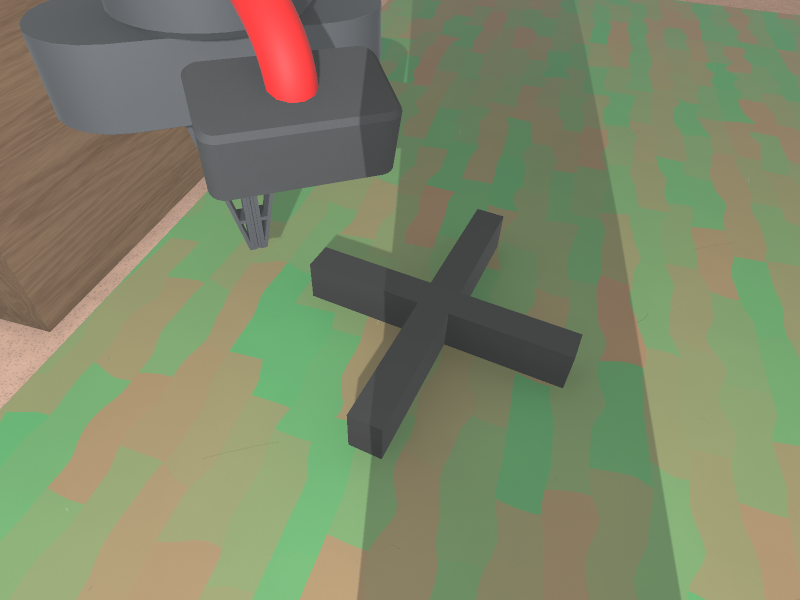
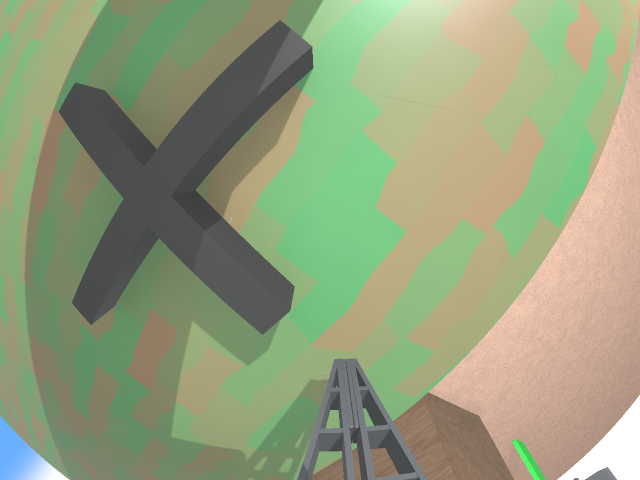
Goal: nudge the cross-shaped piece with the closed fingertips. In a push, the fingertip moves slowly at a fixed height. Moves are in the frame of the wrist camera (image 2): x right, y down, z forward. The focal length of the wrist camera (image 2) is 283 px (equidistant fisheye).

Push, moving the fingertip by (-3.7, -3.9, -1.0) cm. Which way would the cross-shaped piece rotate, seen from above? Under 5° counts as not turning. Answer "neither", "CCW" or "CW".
neither

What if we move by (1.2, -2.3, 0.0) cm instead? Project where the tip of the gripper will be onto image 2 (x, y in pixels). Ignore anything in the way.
(377, 311)

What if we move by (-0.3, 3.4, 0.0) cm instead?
(336, 433)
